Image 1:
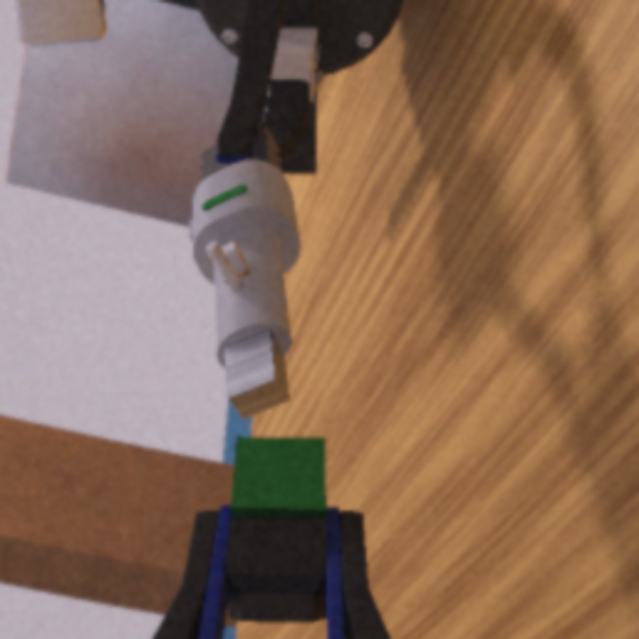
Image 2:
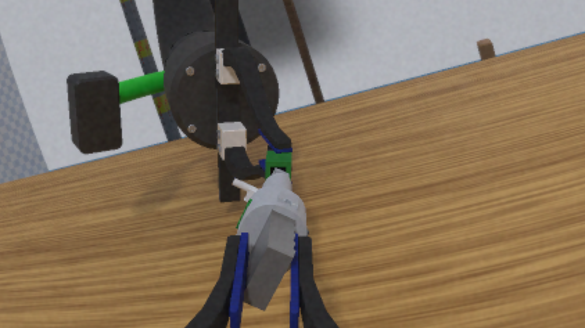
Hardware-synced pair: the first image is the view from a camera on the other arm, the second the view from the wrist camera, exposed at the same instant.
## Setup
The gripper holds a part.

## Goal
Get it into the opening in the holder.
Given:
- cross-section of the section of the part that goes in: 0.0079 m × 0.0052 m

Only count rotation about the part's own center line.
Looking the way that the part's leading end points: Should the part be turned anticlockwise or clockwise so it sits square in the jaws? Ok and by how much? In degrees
Anticlockwise, 25°
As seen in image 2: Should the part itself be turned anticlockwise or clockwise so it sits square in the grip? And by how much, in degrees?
Anticlockwise, 25°
